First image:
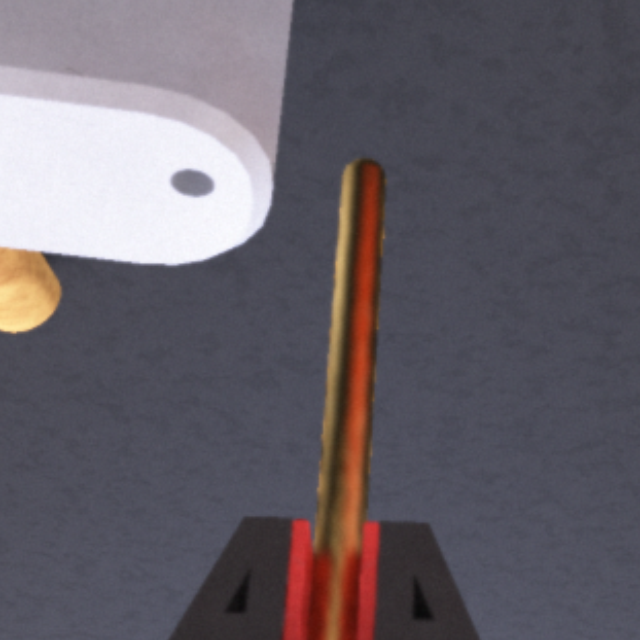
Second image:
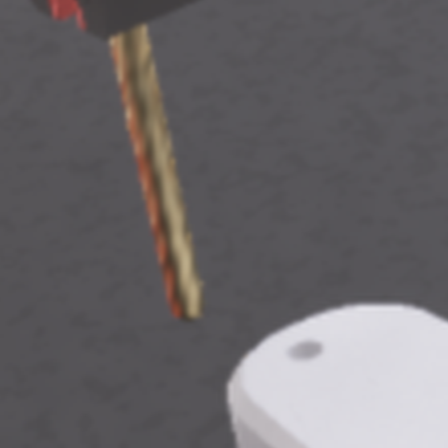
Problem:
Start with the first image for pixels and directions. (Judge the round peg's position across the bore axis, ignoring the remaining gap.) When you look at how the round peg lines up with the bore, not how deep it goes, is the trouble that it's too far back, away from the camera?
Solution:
No
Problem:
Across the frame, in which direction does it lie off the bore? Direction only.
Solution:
right
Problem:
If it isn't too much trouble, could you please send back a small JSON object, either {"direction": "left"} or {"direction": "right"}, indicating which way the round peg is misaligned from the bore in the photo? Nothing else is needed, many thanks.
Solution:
{"direction": "right"}
